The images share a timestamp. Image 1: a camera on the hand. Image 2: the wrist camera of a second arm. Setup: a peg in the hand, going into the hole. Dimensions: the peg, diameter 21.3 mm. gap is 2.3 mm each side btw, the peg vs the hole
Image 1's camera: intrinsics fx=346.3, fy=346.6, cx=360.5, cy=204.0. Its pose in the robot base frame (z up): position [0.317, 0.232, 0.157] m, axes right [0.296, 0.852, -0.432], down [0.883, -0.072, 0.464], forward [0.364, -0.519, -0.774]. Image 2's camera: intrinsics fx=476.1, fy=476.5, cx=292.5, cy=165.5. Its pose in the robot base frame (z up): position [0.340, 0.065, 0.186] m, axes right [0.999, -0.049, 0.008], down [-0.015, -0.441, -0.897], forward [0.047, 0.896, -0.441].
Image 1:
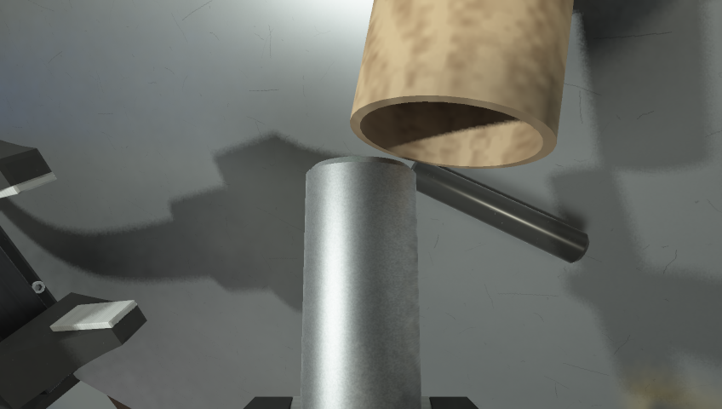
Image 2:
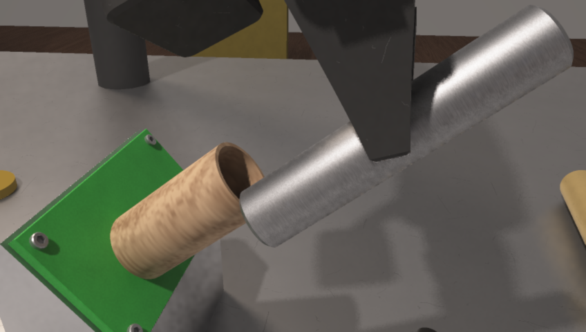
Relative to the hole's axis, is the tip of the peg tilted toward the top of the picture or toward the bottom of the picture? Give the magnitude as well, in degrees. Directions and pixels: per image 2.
0 degrees
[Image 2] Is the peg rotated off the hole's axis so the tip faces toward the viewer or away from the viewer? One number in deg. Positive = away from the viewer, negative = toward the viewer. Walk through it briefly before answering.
If it were straight, the peg would be seen about 60° from end-on
It's seen about 71° from end-on
Its back end leans 71 - 60 = 11° away from the viewer, so its tip points toward the viewer
So: -11
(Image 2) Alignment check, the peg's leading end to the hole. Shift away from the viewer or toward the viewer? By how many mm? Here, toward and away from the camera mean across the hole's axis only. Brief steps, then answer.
Image 2: tip at (256, 220), hole at (244, 176)
Image 1: tip at (360, 169), hole at (445, 140)
Let g be the gap along the axis, d the offset away from image 2's camera, and s the offset downward in image 2
s ≈ 15.0 mm
In image 2 it looks -4.7 mm out along the axis: 0.88 g + 0.47 d - 0.02 s = -4.7
In image 1 it looks -15.2 mm across the axis (right is positive): 1.0 d - 0.05 s = -15.2
Solving: g = 2.7 mm, d = -14.4 mm
So: away, 14.4 mm
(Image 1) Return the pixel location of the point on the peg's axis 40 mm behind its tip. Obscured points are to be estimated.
(360, 387)
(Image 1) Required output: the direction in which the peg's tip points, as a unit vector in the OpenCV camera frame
[0.00, -0.99, 0.15]
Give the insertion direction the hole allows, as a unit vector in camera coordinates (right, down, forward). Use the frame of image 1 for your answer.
[0.18, -0.98, 0.12]
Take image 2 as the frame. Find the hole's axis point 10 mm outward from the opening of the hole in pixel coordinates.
(265, 162)
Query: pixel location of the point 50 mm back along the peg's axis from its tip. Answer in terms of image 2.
(388, 137)
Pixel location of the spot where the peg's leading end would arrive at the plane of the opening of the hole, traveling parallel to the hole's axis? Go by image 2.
(250, 224)
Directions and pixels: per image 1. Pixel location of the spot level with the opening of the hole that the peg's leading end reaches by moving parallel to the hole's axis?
(363, 155)
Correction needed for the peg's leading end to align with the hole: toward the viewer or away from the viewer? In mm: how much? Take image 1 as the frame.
toward, 16.1 mm
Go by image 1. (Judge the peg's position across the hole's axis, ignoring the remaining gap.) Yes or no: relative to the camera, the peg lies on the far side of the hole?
Yes
